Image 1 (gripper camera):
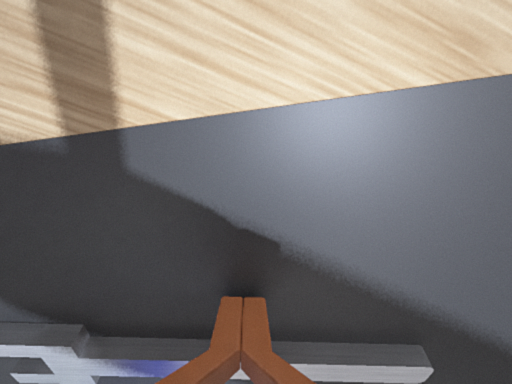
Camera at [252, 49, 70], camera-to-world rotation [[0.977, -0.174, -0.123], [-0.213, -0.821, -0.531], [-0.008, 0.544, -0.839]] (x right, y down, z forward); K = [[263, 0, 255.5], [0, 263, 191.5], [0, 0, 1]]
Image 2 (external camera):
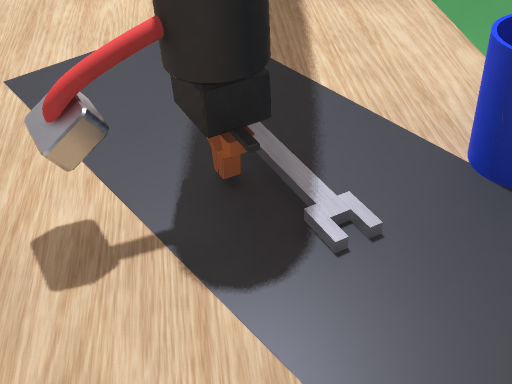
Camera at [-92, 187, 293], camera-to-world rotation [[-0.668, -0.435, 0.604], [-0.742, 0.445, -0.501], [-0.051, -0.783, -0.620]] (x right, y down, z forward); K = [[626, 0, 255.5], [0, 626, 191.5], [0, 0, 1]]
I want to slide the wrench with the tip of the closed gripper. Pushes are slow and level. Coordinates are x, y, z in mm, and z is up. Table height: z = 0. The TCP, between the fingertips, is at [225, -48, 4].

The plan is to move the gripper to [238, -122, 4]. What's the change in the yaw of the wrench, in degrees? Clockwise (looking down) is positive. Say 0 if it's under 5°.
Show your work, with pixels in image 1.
The push goes from [243, 308] to [298, 382].
In image 1, it goes mostly down.
The center of mass is at [199, 358].
The push's line passes right of the center of mass.
Pushing down, right of the center of mass, turns it clockwise.
Answer: 22
